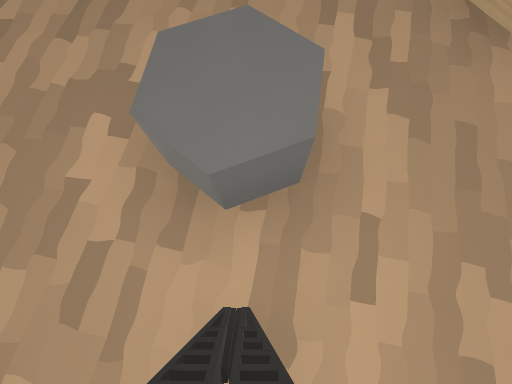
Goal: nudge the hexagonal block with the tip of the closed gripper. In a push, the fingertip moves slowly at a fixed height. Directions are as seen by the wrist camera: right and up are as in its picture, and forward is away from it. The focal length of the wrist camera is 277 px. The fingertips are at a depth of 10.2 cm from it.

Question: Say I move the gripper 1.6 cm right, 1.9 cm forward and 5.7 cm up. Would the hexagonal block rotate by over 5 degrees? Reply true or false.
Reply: true

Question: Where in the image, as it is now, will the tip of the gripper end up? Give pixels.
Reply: (275, 164)

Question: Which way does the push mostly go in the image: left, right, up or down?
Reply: up

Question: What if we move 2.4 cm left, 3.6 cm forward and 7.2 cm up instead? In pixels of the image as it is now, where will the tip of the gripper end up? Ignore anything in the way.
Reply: (194, 137)

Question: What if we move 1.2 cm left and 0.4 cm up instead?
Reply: (204, 302)

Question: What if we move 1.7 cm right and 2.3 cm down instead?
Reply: (282, 376)

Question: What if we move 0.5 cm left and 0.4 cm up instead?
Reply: (222, 302)
